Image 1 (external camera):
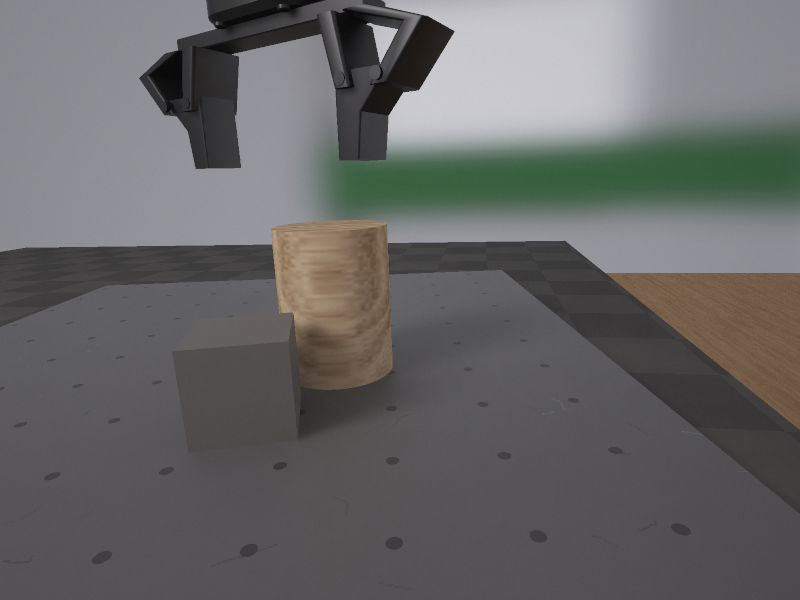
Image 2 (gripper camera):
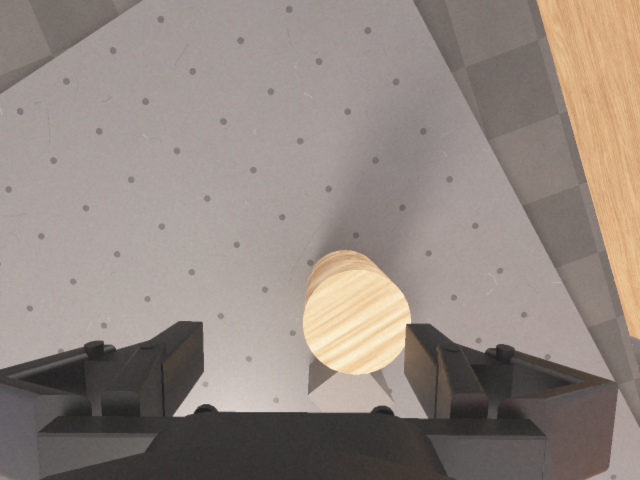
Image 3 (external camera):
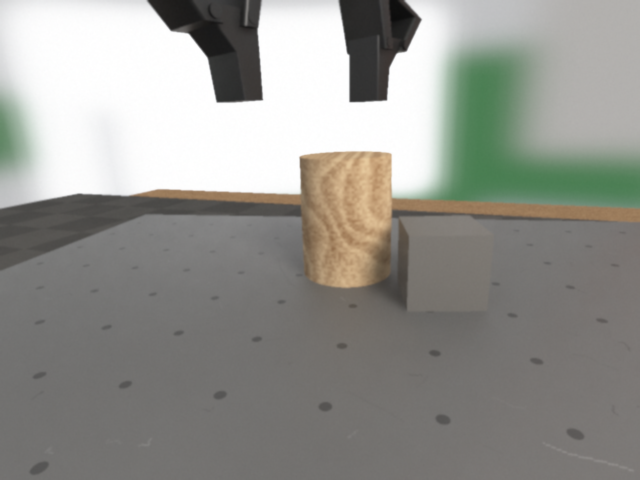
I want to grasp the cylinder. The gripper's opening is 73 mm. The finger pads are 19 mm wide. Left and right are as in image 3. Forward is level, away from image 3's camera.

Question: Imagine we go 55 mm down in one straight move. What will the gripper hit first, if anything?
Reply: The cylinder
